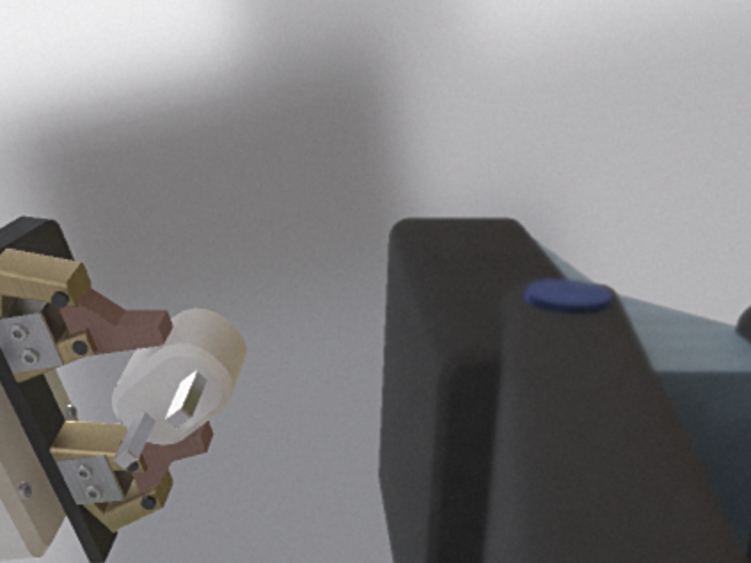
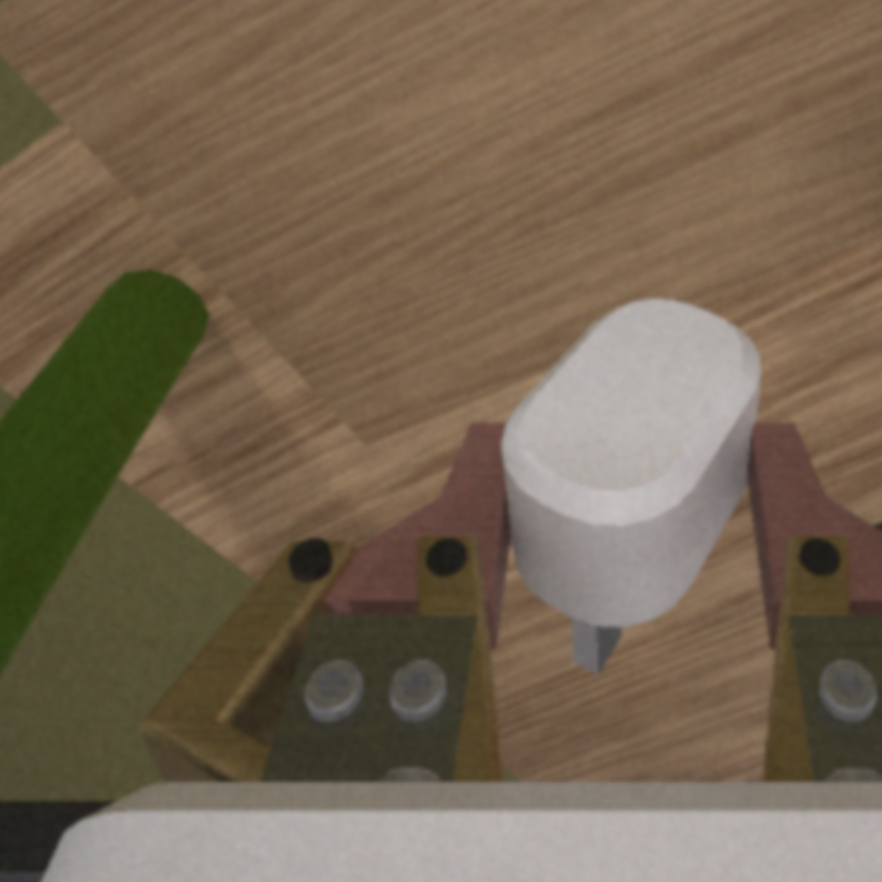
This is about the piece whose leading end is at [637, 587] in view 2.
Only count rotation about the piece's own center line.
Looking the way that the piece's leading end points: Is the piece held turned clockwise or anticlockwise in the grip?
clockwise
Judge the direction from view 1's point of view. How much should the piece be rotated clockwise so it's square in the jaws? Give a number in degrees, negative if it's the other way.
30
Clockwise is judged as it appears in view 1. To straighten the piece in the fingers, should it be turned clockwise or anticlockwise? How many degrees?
30 degrees clockwise
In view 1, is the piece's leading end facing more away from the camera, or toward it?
toward
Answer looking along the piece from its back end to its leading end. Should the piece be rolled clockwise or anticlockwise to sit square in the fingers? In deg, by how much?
30 degrees anticlockwise
